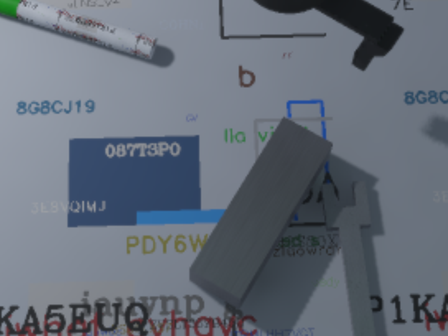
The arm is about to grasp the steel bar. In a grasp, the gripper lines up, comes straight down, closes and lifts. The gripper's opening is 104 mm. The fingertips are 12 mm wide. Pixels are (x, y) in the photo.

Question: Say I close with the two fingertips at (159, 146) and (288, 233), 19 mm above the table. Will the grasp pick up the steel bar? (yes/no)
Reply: yes
